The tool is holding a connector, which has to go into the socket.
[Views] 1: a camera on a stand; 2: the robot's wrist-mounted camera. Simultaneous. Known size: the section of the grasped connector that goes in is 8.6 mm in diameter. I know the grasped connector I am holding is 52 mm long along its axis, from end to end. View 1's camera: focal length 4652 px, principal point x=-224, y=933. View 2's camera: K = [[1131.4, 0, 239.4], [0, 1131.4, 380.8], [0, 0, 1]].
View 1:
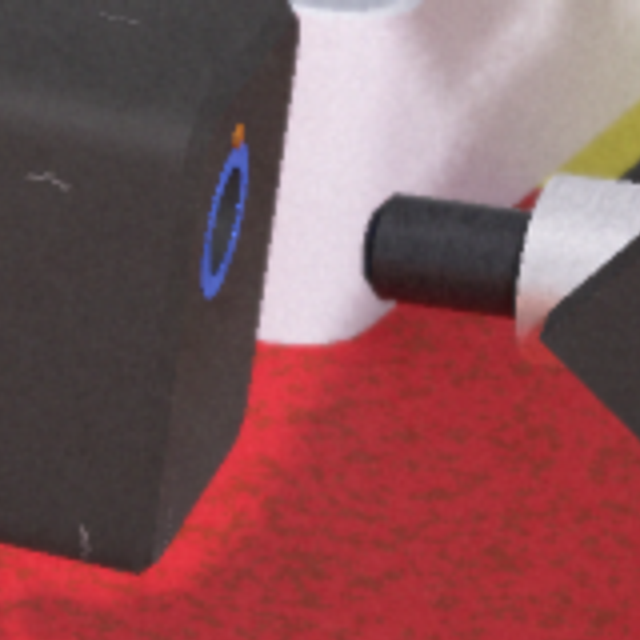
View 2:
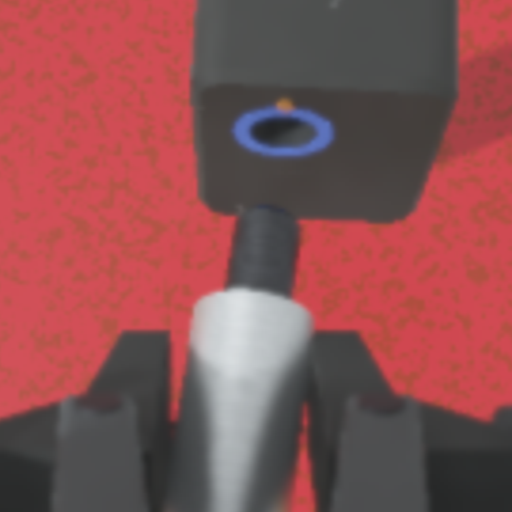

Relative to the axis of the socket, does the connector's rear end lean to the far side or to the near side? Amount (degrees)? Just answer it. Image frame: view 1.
near side, 7°
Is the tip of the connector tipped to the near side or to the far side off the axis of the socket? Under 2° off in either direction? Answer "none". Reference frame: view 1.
far side
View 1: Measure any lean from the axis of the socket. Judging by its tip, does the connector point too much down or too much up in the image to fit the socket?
down
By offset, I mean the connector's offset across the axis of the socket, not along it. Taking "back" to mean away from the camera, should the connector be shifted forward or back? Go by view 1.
back
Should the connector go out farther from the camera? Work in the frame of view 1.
Yes
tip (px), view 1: x=373, y=244
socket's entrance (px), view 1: x=224, y=220
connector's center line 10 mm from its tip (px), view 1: x=495, y=261
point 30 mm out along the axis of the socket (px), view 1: x=591, y=297
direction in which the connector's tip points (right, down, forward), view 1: [-0.91, -0.19, 0.37]
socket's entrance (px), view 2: x=283, y=132
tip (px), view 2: x=269, y=217
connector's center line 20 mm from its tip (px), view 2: x=248, y=364
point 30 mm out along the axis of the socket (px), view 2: x=272, y=355
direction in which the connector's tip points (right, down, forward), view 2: [0.14, -0.92, 0.36]
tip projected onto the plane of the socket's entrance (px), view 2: x=274, y=127
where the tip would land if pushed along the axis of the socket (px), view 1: x=222, y=212
